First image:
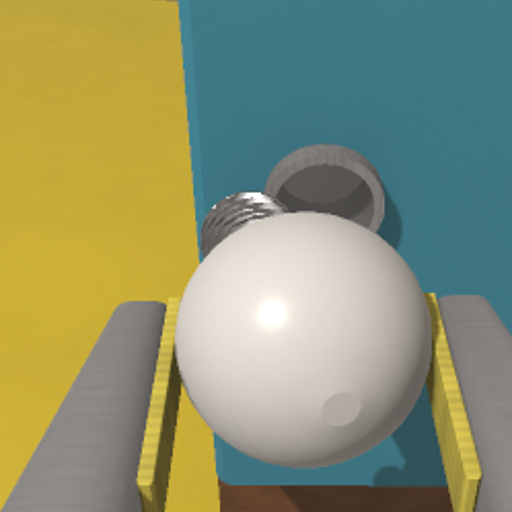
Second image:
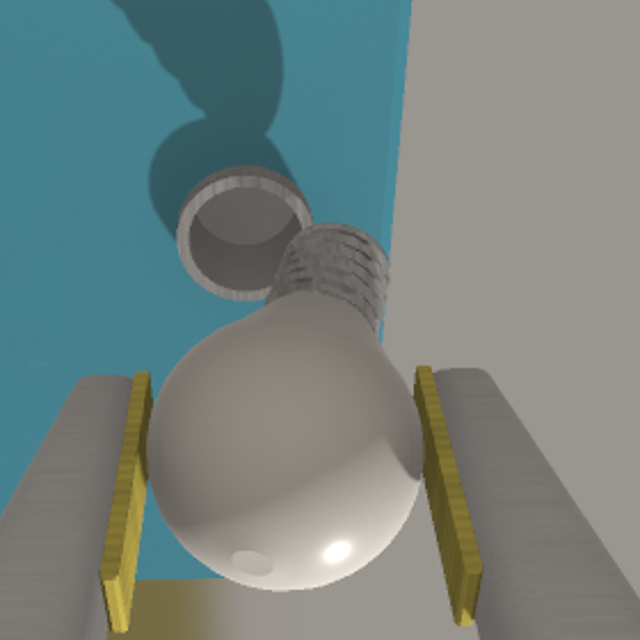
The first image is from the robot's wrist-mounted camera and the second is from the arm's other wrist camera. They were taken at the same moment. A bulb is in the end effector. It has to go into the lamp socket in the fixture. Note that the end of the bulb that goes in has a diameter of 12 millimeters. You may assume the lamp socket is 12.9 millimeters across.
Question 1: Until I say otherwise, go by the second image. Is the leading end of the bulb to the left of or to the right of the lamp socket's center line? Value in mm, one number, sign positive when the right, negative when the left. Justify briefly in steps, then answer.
Leading end at [336, 265], lamp socket at [245, 241]
Gap along the axis ≈ 6.1 mm
Pushed straight in, it lands at [331, 240]
Its miss has a component of 85.7 px to the right
Scale that way ≈ 8.9 px/mm
Offset = 85.7 / 8.9 = 9.6 mm
Answer: 9.6
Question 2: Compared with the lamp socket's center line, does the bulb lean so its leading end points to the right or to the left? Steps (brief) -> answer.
Leading end at [336, 265]
30 mm back along its center line: [275, 481]
If it were straight, that would be at [369, 440]
The difference has a component of 97.2 px to the left
At about 12.06 px/mm, that's 97.2 / 12.06 = 8.1 mm
Its rear end leans asin(8.1 / 30) = 16° that way, so its leading end points to the right
Answer: right
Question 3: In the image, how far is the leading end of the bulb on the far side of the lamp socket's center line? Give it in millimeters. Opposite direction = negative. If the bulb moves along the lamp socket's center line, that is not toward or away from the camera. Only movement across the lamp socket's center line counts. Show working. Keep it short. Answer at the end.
The second image: leading end at [336, 265], lamp socket at [245, 241]
The first image: leading end at [246, 235], lamp socket at [324, 209]
Let g be the gap along the axis, d the offset away from the second image's camera, and s the offset to the right in the second image
s ≈ 9.6 mm
In the second image it looks 2.7 mm out along the axis: 0.44 g + 0.89 d - 0.09 s = 2.7
In the first image it looks 2.6 mm out along the axis: 0.52 g - 0.85 d + 0.03 s = 2.6
Solving: g = 6.1 mm, d = 1.0 mm
Answer: 1.0
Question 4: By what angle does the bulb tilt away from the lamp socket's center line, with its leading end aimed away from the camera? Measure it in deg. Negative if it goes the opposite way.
-9
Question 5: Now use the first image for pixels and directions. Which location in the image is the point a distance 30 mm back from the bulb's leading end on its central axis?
[313, 358]
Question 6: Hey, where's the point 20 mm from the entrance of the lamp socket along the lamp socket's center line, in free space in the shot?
[329, 305]
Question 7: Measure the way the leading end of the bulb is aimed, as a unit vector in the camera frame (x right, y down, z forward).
[-0.25, -0.46, 0.85]
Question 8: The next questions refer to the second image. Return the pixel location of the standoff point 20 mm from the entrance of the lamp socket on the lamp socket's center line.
[247, 336]
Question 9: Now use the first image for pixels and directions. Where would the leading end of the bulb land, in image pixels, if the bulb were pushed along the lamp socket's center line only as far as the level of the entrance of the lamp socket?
[248, 208]
